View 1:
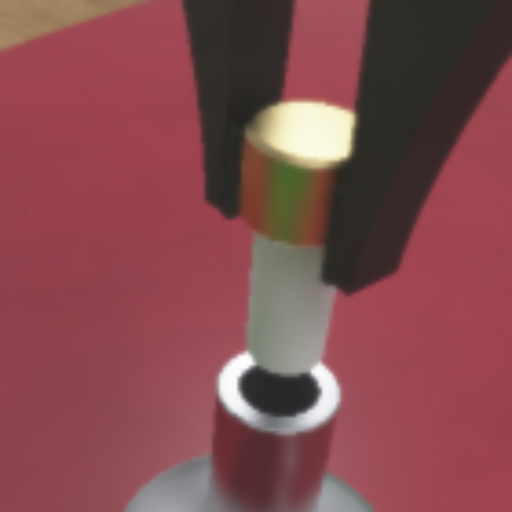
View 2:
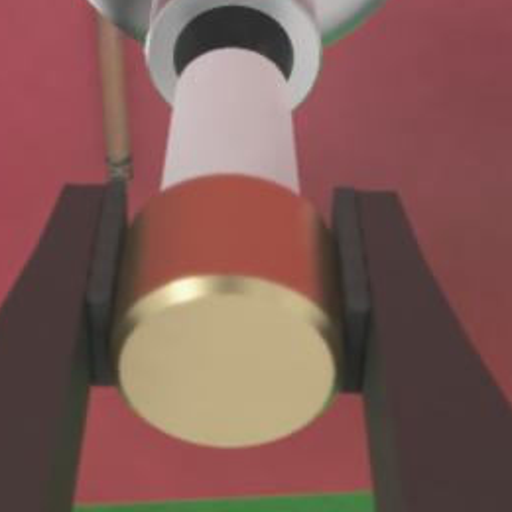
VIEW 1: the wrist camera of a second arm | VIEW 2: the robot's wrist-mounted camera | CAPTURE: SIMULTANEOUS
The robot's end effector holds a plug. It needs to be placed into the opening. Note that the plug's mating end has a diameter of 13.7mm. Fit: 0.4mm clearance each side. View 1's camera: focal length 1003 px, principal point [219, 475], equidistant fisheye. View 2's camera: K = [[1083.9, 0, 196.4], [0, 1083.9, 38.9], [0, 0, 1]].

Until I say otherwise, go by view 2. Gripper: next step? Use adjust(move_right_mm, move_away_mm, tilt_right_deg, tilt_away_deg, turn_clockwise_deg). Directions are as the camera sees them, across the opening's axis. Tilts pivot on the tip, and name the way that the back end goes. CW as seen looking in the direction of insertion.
adjust(0.1, 0.1, 0, 0, 0)
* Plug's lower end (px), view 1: [284, 349]
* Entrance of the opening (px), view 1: [279, 387]
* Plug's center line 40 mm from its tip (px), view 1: [313, 132]
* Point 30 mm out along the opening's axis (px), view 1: [299, 240]
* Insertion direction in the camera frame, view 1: [-0.06, 0.68, 0.73]
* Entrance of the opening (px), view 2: [233, 58]
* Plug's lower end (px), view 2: [232, 96]
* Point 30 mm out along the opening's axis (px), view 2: [230, 221]
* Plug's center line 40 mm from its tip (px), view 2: [226, 369]
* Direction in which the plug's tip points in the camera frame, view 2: [0.04, -0.50, 0.86]
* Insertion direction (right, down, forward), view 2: [0.04, -0.50, 0.86]
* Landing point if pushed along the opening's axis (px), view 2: [232, 58]
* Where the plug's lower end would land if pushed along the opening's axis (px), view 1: [279, 387]
